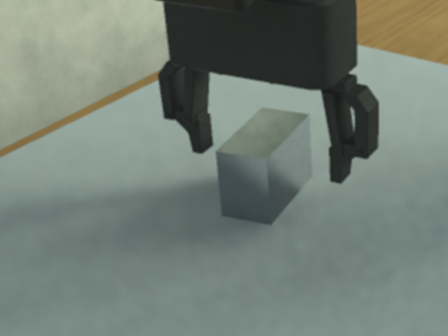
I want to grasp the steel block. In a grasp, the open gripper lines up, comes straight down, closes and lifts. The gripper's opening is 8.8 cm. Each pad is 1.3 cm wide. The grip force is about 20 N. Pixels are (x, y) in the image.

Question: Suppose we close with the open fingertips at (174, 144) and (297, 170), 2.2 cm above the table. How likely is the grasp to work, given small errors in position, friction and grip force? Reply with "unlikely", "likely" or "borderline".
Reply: likely
